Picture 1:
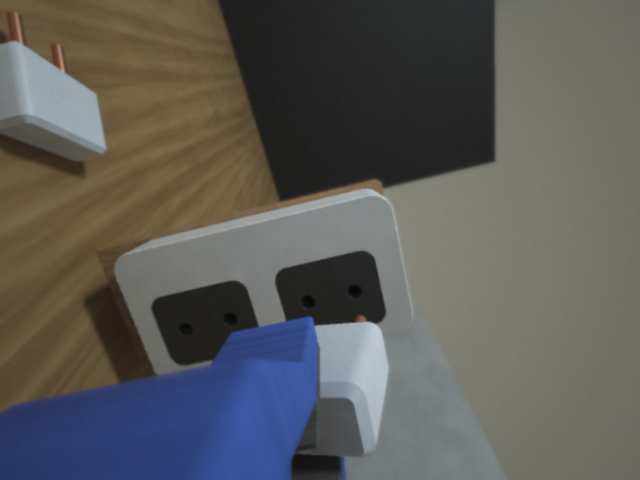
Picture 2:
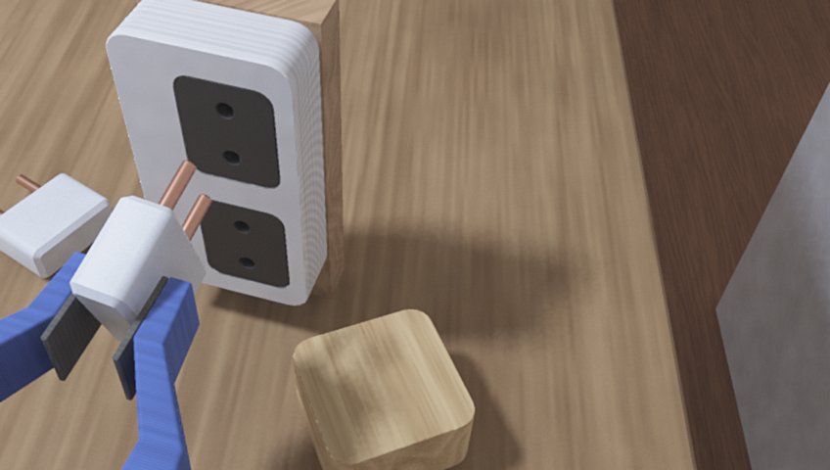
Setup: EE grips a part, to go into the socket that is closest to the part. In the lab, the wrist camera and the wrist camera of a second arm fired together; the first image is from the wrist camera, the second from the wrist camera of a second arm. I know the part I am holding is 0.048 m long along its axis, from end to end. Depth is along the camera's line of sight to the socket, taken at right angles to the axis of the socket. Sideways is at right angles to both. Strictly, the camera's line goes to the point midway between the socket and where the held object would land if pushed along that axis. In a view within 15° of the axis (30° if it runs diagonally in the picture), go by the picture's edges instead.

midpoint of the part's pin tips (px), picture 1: [332, 322]
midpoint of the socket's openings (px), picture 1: [331, 297]
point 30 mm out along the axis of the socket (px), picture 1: [334, 336]
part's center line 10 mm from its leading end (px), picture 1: [324, 336]
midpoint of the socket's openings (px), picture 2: [228, 135]
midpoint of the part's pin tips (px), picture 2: [198, 181]
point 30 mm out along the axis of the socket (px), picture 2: [185, 201]
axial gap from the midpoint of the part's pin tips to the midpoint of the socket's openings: 21.1 mm
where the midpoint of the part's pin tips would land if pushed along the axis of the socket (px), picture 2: [227, 135]
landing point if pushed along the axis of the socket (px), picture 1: [330, 296]
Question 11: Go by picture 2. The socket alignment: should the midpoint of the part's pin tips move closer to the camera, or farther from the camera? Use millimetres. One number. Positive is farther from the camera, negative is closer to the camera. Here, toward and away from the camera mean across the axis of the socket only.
-0.2
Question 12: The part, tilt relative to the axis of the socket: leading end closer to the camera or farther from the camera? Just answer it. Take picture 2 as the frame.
closer
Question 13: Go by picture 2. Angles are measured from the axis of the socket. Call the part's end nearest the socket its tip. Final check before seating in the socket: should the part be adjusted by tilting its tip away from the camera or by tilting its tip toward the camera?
It should be adjusted by tilting its tip 16° away from the camera.
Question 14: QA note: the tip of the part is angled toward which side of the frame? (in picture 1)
Right
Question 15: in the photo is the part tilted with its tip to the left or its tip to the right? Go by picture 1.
right
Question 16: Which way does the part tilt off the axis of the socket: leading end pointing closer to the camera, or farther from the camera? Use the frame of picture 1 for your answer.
farther
